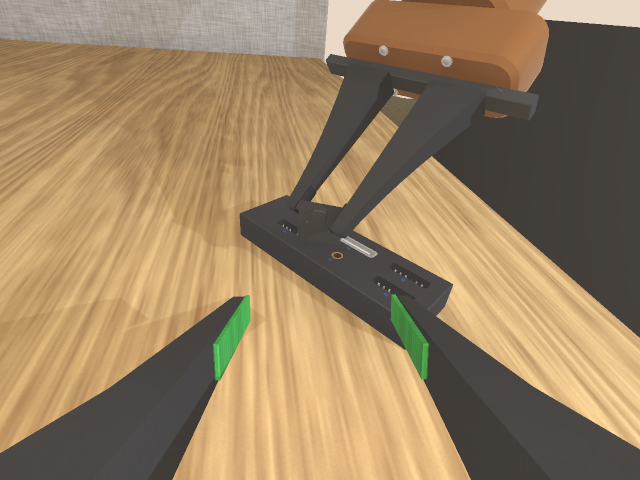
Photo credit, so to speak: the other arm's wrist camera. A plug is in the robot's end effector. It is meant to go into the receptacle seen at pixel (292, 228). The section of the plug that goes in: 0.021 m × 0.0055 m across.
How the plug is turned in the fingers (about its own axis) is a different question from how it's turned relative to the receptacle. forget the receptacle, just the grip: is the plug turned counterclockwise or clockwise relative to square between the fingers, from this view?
counterclockwise
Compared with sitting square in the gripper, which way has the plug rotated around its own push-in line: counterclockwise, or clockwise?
It has rotated counterclockwise, by 30 degrees.
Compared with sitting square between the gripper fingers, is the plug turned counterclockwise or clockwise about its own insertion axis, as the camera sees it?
Counterclockwise
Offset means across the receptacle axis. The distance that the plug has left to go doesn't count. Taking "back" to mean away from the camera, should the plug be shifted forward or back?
back
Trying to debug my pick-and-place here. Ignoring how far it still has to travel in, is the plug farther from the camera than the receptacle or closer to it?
Closer
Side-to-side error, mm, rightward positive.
14.4 mm
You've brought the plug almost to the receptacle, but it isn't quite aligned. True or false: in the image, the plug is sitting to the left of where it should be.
False
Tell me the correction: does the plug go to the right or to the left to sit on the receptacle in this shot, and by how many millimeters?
To the left, 14.4 millimeters
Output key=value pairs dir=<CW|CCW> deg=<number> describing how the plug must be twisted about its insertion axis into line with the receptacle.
dir=CW deg=30
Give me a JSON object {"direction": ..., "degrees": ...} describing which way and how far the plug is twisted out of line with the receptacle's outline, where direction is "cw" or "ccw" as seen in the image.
{"direction": "ccw", "degrees": 30}
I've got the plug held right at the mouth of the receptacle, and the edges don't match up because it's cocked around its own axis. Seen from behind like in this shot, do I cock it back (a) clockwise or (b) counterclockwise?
a
